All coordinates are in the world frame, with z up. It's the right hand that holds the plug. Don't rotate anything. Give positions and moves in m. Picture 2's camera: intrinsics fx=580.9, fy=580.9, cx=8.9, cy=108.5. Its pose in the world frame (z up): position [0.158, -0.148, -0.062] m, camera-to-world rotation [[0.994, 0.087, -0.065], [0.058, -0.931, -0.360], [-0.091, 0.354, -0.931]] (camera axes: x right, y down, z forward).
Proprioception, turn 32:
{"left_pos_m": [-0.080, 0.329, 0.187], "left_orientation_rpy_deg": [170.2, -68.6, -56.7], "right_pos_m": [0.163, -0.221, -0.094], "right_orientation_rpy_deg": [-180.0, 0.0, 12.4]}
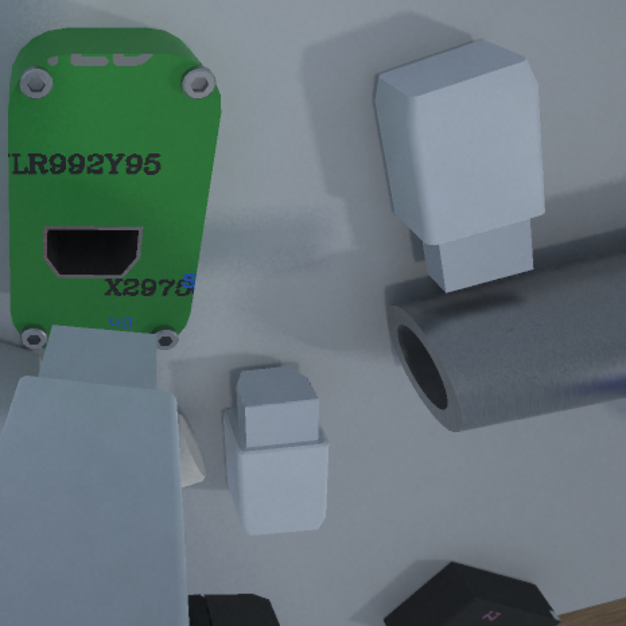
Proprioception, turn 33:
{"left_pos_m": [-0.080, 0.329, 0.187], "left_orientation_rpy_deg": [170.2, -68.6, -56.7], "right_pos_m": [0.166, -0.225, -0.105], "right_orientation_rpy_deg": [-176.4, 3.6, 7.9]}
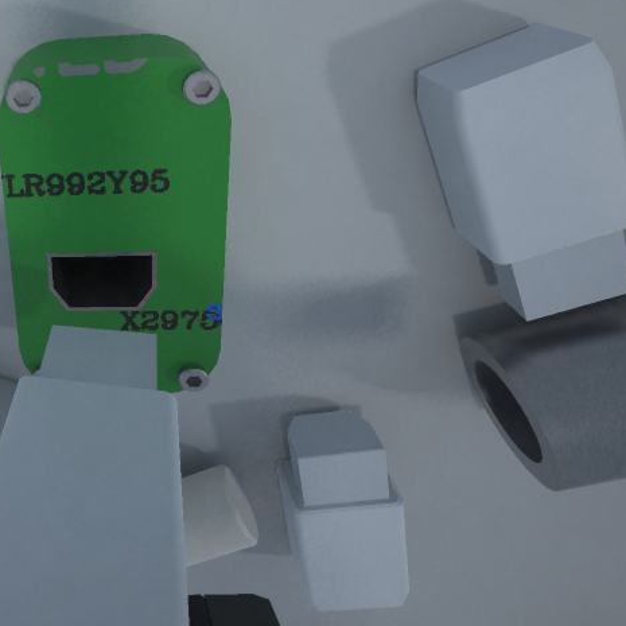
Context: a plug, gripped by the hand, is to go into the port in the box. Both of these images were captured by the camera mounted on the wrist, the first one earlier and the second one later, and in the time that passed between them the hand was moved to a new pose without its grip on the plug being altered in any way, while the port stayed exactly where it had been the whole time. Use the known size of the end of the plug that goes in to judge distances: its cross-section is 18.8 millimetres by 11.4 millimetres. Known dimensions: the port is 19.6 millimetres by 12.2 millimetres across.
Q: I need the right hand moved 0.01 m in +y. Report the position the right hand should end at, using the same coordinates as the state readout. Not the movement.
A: [0.166, -0.215, -0.105]
